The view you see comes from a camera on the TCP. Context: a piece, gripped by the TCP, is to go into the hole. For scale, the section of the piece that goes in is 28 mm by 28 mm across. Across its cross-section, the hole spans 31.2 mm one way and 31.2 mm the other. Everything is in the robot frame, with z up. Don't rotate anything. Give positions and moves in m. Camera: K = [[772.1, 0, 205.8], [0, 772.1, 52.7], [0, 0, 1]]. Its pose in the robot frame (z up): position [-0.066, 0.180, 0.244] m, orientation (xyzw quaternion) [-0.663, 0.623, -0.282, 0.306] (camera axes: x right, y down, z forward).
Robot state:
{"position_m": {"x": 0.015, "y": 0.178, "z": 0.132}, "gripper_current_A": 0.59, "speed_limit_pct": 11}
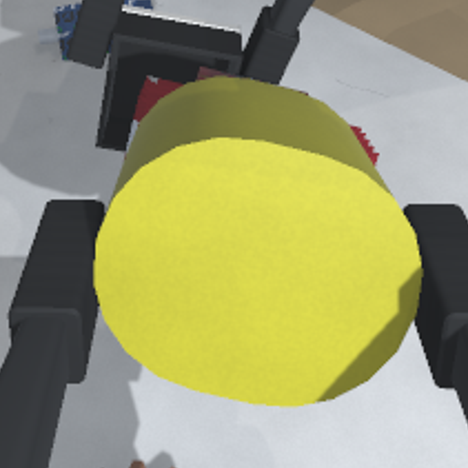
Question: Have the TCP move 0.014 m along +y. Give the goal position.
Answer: {"x": 0.015, "y": 0.192, "z": 0.132}

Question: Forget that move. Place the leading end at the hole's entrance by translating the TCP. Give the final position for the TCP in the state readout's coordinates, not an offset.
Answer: {"x": 0.023, "y": 0.198, "z": 0.132}
